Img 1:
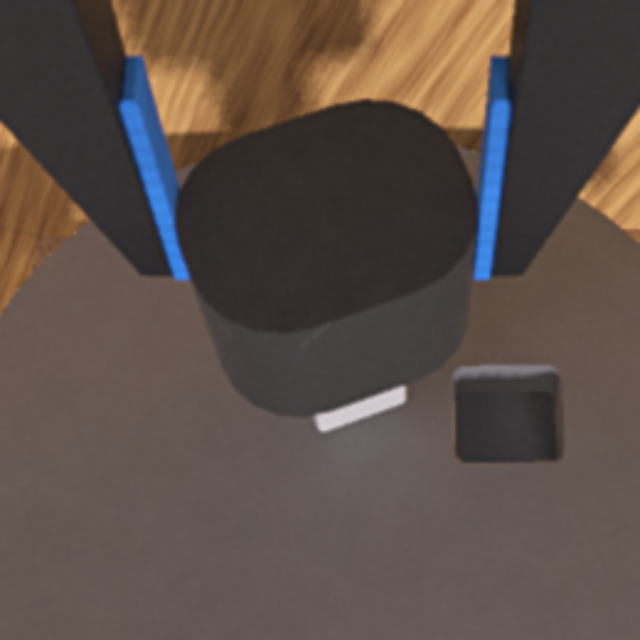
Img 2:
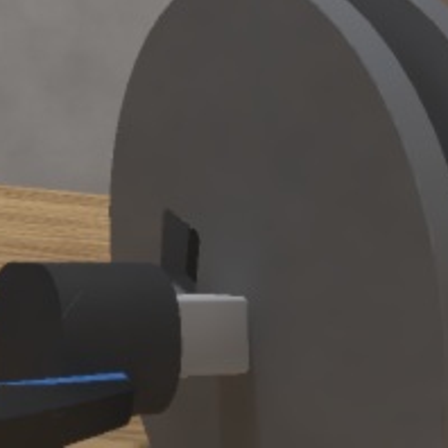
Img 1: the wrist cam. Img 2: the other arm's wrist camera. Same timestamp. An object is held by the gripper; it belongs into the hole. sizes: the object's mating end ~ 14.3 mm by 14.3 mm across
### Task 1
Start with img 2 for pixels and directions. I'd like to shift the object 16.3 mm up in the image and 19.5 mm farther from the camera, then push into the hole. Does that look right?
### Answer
No. Tilt the object's back end 5 deg down in the image and 2 deg farther from the camera, pivoting on its tip. Twist it 21 deg clockwise, as seen from its back end. Then make that move, and push it straight in.
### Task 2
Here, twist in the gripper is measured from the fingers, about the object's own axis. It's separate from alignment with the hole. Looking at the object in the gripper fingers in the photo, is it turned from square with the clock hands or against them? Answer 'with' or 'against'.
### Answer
against
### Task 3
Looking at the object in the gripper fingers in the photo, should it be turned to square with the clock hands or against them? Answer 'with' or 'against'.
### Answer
with
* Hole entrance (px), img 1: [508, 413]
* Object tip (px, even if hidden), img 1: [347, 379]
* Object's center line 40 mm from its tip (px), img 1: [328, 235]
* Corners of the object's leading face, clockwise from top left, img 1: [291, 357], [372, 328], [404, 402], [321, 432]
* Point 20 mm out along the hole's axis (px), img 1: [517, 340]
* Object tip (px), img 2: [229, 332]
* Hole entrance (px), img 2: [178, 256]
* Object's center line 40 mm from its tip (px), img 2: [46, 338]
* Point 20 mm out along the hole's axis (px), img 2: [93, 266]
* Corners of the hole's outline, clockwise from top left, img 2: [163, 207], [199, 234], [192, 308], [157, 277]
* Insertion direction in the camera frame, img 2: [0.91, 0.01, 0.42]
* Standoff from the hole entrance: 1.0 mm
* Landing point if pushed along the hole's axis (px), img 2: [234, 332]
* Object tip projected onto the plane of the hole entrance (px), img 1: [347, 382]
